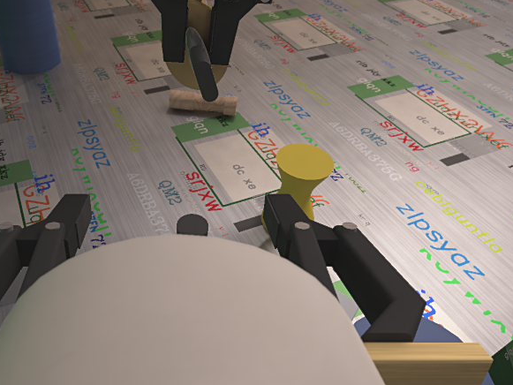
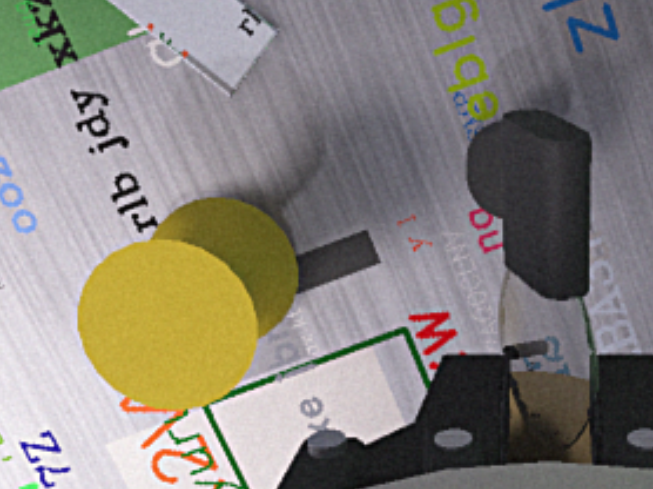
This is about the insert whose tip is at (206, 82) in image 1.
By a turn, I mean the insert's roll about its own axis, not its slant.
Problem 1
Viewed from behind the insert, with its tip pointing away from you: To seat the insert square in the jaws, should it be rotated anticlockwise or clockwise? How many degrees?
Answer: 24 degrees anticlockwise
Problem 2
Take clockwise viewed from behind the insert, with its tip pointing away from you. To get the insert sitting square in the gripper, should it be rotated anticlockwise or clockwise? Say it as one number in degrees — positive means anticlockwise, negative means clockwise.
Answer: 24
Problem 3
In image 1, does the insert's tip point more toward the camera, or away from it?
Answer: Toward
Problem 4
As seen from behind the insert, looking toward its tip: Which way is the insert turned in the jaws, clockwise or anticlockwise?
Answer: Clockwise
